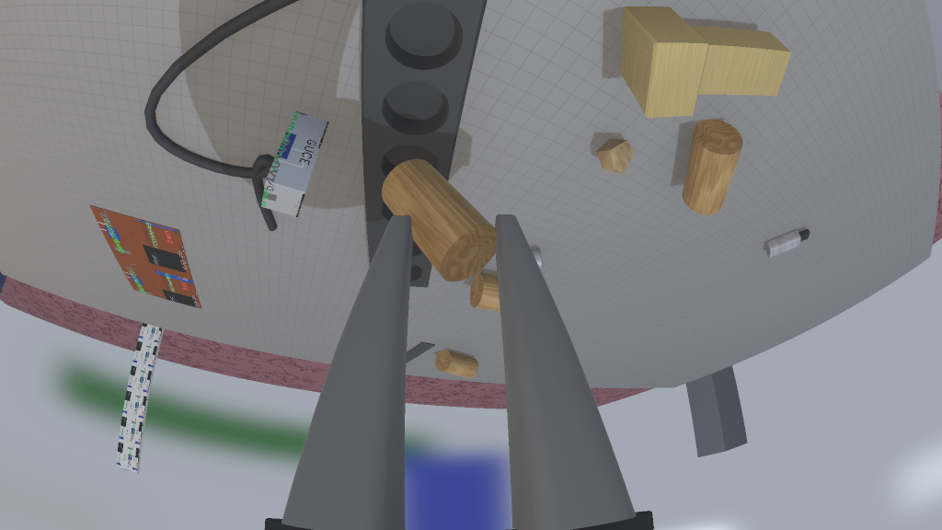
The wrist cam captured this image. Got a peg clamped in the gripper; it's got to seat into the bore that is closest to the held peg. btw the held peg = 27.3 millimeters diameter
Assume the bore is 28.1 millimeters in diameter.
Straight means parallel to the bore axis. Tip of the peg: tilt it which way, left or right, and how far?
31° to the right
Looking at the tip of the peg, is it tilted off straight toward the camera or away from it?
Away
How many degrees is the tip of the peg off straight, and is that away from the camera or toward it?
13°, away from the camera
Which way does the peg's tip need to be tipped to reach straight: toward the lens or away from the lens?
Toward the lens, by 13°.
